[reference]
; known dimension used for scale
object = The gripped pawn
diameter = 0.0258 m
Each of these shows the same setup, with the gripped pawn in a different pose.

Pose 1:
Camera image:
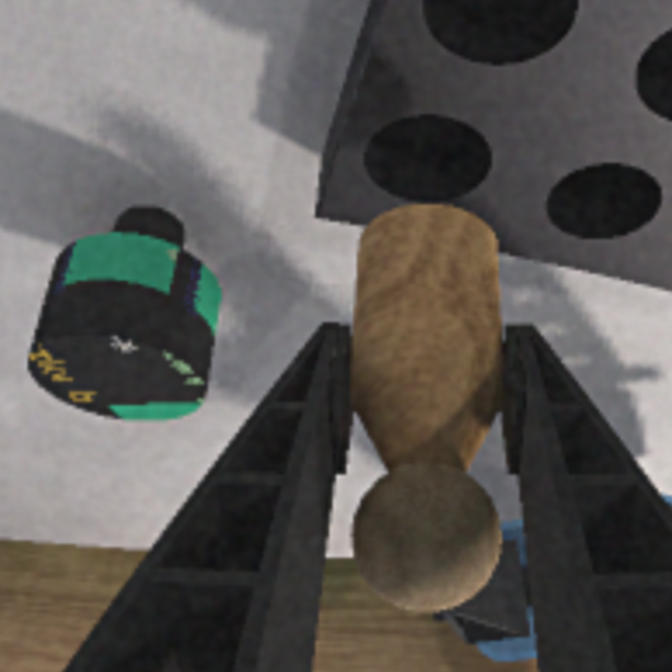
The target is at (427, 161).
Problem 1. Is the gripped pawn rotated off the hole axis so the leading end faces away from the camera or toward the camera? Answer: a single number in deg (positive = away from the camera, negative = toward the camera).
0
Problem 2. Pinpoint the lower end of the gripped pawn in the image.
(427, 246)
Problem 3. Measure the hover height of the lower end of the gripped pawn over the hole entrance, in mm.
22.1

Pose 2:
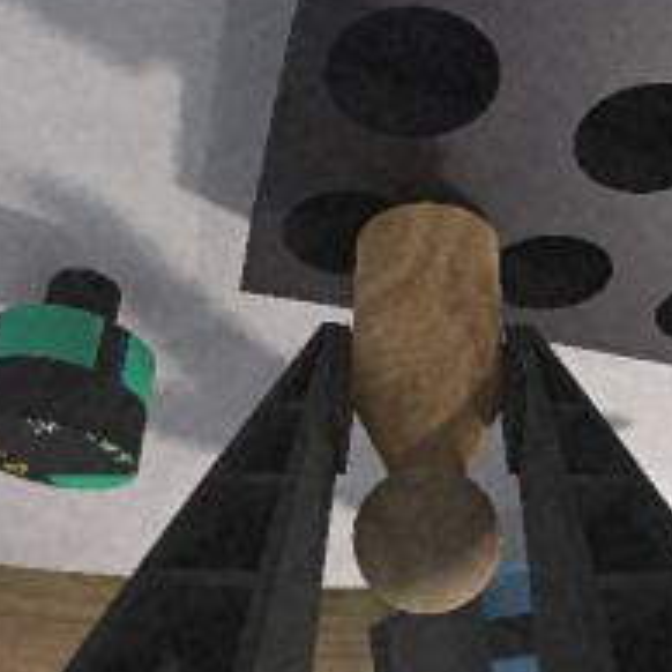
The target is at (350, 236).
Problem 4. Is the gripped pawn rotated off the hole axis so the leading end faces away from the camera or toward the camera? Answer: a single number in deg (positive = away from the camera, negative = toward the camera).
-2
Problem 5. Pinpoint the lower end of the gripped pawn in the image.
(427, 244)
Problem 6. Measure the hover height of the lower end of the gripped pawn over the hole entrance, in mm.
1.8

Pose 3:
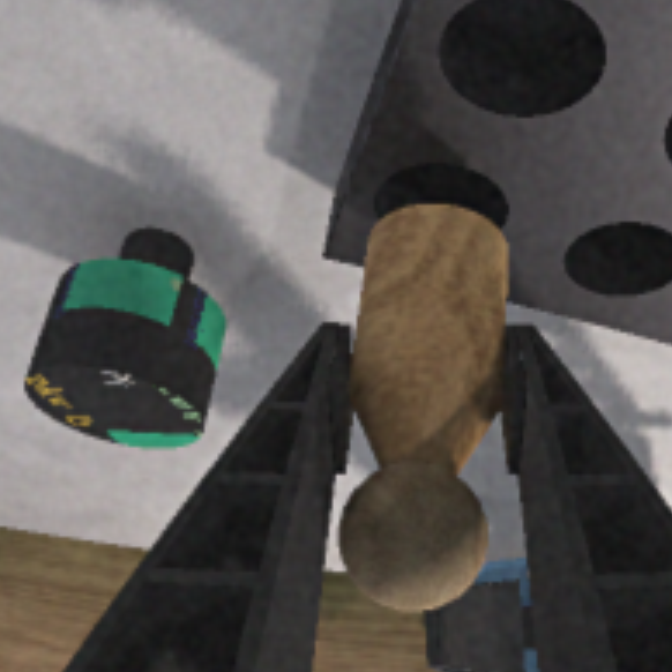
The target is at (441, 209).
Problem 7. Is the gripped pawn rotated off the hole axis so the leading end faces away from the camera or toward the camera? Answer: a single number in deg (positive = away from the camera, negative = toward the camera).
0
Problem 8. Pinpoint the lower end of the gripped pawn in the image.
(438, 247)
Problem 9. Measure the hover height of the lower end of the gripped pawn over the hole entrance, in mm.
9.1

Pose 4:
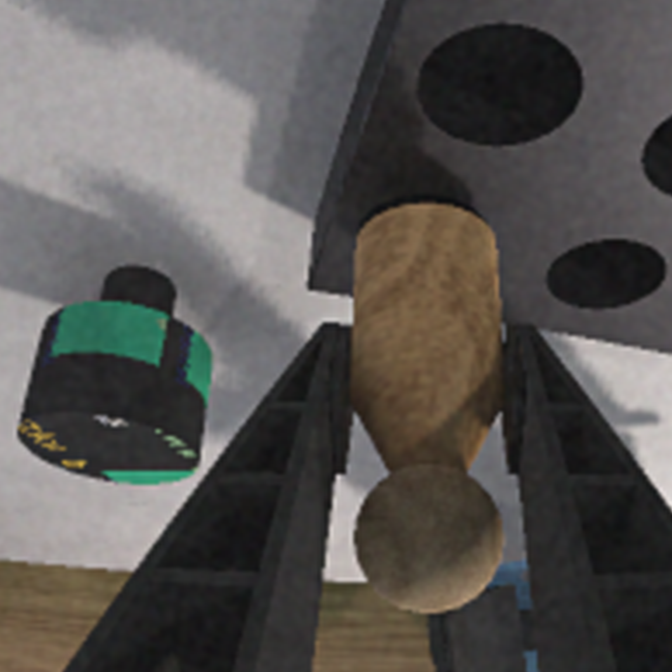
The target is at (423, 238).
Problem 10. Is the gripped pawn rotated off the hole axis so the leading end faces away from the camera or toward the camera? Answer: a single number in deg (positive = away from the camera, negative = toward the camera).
-1
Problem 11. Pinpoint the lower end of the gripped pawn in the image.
(426, 245)
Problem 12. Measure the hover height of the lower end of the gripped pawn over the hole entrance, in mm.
5.4

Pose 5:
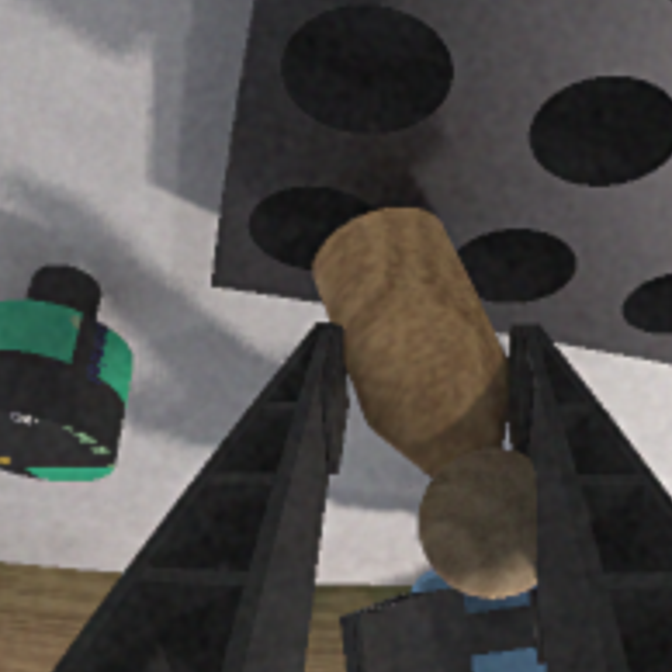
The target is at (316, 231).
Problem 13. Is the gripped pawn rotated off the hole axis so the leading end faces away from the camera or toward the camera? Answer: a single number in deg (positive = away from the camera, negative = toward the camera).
4
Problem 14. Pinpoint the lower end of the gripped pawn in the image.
(379, 254)
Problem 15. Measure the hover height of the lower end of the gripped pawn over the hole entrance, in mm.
5.4

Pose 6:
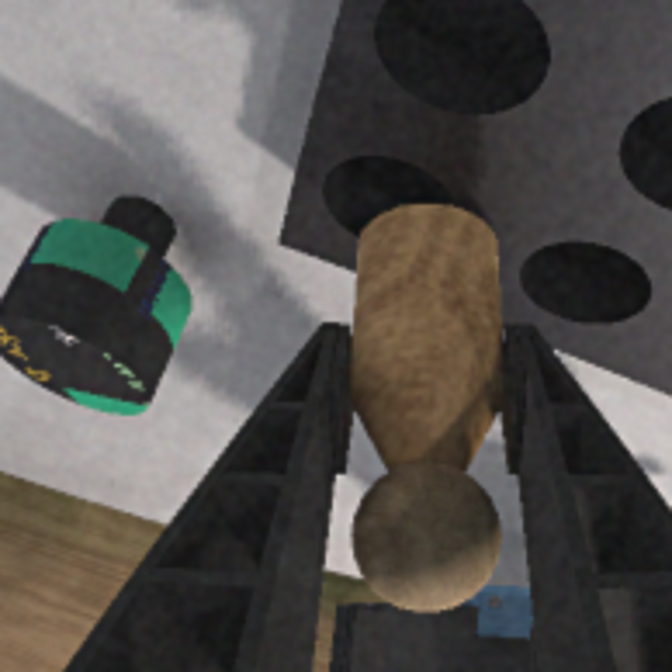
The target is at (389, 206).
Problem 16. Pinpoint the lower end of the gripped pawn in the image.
(427, 246)
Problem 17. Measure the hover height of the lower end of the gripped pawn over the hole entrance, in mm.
3.7

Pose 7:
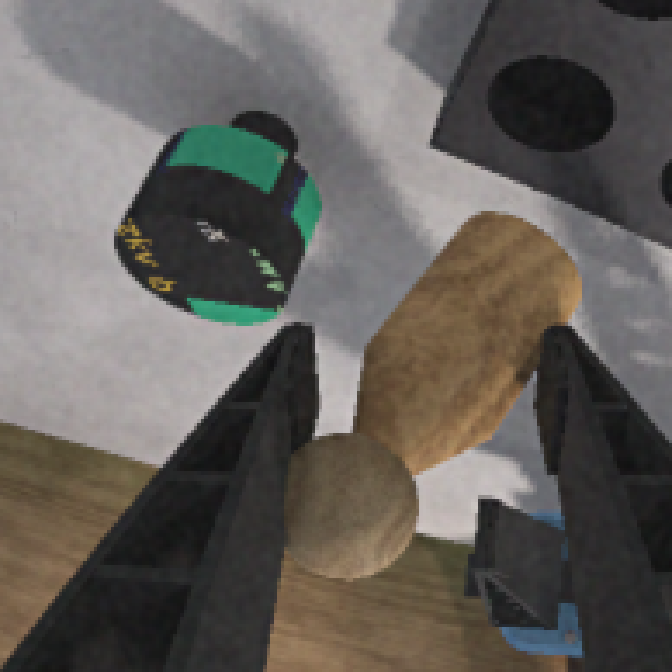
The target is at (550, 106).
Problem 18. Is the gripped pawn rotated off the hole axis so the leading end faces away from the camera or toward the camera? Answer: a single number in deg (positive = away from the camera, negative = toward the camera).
-1
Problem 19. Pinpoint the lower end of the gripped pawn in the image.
(521, 263)
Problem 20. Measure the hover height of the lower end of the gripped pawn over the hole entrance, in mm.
33.6

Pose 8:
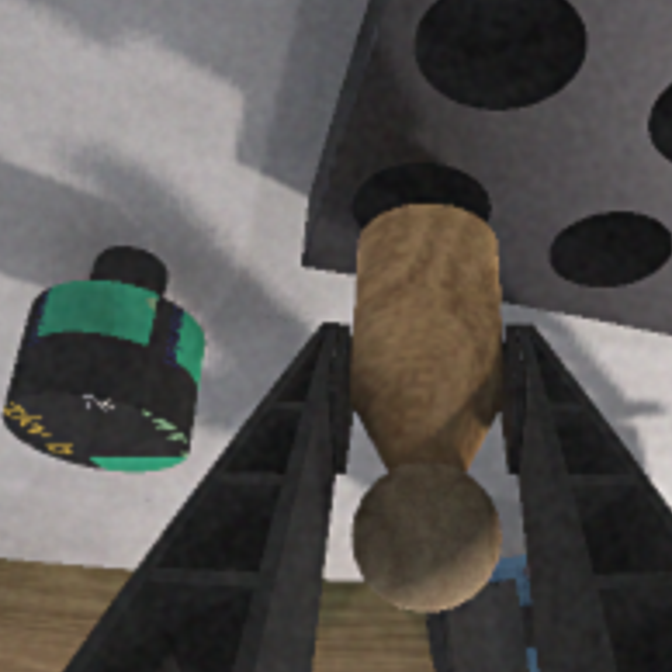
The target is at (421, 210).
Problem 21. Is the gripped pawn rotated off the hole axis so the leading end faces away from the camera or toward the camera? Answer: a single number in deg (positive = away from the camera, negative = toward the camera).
0
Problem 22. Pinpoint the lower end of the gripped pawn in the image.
(427, 246)
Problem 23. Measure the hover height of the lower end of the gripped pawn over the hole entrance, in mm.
6.2
